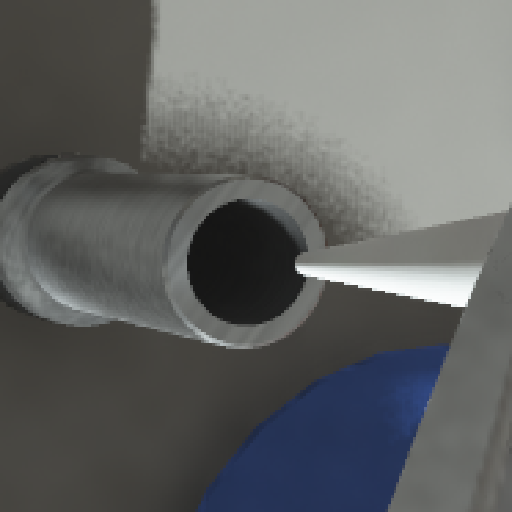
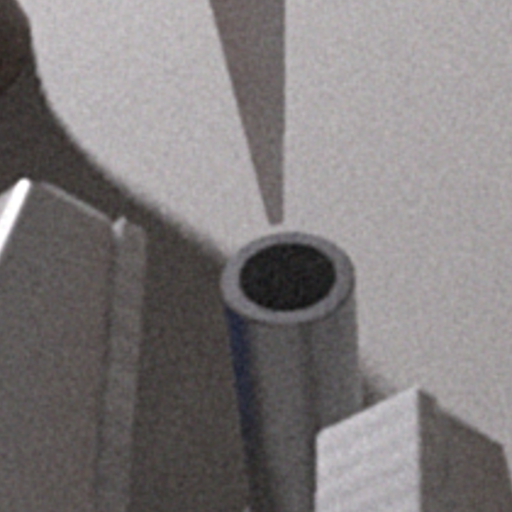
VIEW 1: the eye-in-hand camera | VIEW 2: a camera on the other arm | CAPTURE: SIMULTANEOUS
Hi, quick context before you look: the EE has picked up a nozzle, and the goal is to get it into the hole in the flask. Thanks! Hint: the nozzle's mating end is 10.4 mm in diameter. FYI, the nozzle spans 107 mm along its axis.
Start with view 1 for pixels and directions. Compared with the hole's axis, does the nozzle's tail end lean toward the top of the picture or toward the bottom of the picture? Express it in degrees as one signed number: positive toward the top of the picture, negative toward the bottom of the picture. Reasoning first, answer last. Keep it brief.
Tip at (305, 263)
20 mm back along its center line: (413, 263)
If it were straight, that would be at (401, 275)
The difference has a component of 13.4 px toward the top of the picture
At about 11.99 px/mm, that's 13.4 / 11.99 = 1.1 mm
Its tail end leans asin(1.1 / 20) = 3° that way, so its tip points toward the bottom of the picture
Answer: 3
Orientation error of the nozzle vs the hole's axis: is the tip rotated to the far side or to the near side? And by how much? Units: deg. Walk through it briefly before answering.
Tip at (305, 263)
20 mm back along its center line: (413, 263)
If it were straight, that would be at (401, 275)
The difference has a component of 10.2 px to the far side
At about 10.74 px/mm, that's 10.2 / 10.74 = 0.9 mm
Its tail end leans asin(0.9 / 20) = 3° that way, so its tip points to the near side
Answer: near side, 3°
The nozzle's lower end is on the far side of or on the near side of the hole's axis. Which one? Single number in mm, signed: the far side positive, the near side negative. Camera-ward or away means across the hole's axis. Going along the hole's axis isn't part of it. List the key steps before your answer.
View 1: tip at (305, 263), hole at (249, 262)
View 2: tip at (275, 219), hole at (287, 276)
Let g be the gap along the axis, d the offset away from view 1's camera, and s the offset downward in view 1
s ≈ -0.5 mm
In view 1 it looks 5.0 mm out along the axis: 0.37 g + 0.93 d = 5.0
In view 2 it looks 7.1 mm out along the axis: 0.7 g - 0.25 d + 0.66 s = 7.1
Solving: g = 11.0 mm, d = 1.0 mm
Answer: 1.0
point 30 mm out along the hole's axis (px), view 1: (384, 279)
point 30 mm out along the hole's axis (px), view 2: (271, 94)
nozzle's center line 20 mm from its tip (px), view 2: (260, 102)
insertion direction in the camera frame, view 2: [0.10, 0.68, 0.72]
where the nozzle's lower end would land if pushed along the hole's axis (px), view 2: (281, 282)
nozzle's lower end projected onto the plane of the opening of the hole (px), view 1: (260, 257)
